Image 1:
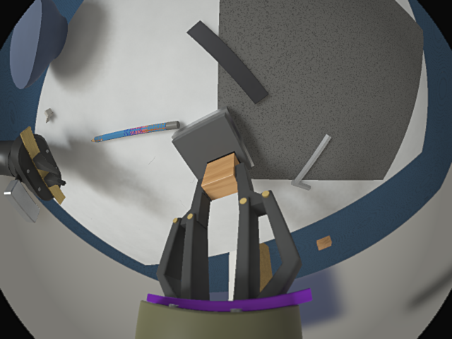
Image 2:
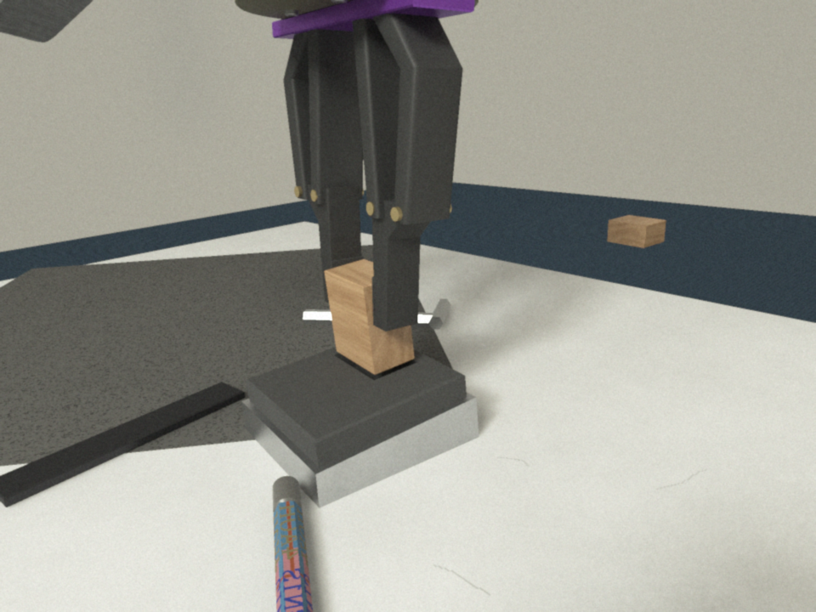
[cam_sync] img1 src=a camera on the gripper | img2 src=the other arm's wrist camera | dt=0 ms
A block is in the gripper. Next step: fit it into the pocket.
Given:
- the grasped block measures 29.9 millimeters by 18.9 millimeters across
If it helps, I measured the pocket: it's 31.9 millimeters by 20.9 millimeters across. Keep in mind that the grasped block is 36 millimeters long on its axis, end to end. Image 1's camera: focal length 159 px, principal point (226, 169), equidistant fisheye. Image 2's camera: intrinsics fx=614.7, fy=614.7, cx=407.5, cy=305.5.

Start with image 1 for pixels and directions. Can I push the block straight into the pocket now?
Yes. It's lined up and straight, so push it straight in.
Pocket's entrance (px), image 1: (224, 164)
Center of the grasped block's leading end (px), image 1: (224, 165)
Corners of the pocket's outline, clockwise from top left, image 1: (206, 162), (234, 150), (243, 167), (216, 177)
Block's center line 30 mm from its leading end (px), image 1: (222, 184)
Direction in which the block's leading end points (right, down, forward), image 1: [0.05, -0.55, 0.83]
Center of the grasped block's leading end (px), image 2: (374, 355)
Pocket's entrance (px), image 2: (374, 358)
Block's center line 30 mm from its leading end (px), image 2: (365, 286)
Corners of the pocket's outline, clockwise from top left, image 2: (333, 355), (375, 339), (417, 362), (373, 380)
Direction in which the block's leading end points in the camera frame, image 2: [0.10, 0.93, 0.36]
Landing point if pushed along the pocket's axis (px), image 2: (375, 358)
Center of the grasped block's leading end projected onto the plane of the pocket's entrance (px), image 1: (224, 165)
